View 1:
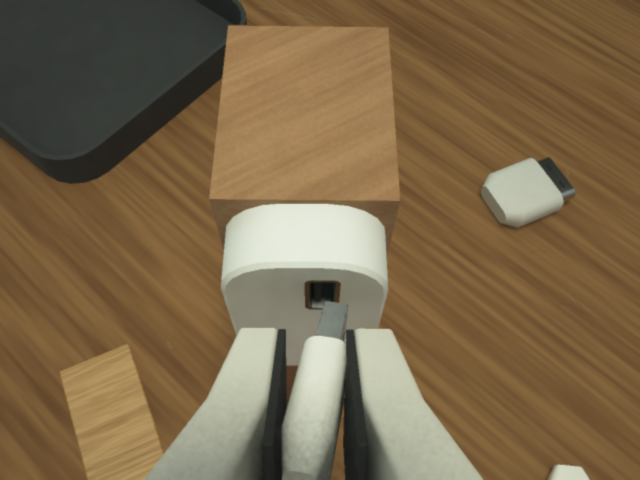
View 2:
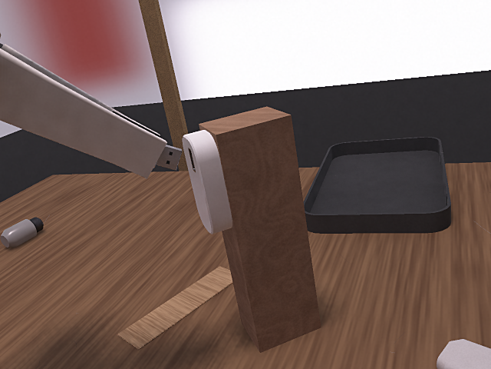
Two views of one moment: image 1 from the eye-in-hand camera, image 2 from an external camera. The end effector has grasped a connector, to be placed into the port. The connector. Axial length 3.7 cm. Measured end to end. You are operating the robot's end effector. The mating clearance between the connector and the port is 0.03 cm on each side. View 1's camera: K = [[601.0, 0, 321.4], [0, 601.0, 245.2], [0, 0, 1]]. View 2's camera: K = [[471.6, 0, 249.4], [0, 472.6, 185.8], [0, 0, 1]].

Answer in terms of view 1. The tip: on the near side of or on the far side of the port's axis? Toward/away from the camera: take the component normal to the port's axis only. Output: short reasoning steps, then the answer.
View 1: tip at (334, 326), port at (322, 295)
View 2: tip at (179, 159), port at (192, 160)
Let g be the gap along the axis, d the offset away from view 1's camera, and s the offset to the right in view 1
s ≈ 2.4 mm
In view 1 it looks 5.9 mm out along the axis: 0.92 g + 0.4 d = 5.9
In view 2 it looks -2.1 mm across the axis (down is positive): 0.96 d + 0.27 s = -2.1
Solving: g = 7.7 mm, d = -2.9 mm
Answer: near side

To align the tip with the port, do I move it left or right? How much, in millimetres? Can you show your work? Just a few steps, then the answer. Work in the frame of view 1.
Tip at (334, 326), port at (322, 295)
Gap along the axis ≈ 7.7 mm
Pushed straight in, it lands at (334, 289)
Its miss has a component of 12.1 px right
Scale that way ≈ 5.05 px/mm
Offset = 12.1 / 5.05 = 2.4 mm
Answer: left, 2.4 mm

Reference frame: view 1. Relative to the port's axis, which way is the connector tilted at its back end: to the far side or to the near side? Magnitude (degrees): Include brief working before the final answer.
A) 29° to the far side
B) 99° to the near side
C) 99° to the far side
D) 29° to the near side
If it were straight, the connector would be seen about 69° from end-on
It's seen about 40° from end-on
Its back end leans 69 - 40 = 29° to the near side, so its tip points to the far side
Answer: D

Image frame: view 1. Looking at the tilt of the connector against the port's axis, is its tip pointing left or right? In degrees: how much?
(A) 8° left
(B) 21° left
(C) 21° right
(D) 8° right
D
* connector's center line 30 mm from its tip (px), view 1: (306, 455)
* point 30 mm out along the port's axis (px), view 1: (321, 451)
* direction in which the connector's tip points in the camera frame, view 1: [0.15, -0.52, 0.84]
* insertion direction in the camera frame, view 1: [0.00, -0.88, 0.47]
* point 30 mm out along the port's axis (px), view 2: (141, 174)
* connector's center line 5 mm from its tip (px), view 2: (170, 157)
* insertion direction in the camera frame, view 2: [0.92, -0.28, 0.28]
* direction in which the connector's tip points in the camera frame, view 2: [0.93, 0.26, 0.28]
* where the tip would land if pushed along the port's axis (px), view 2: (191, 156)
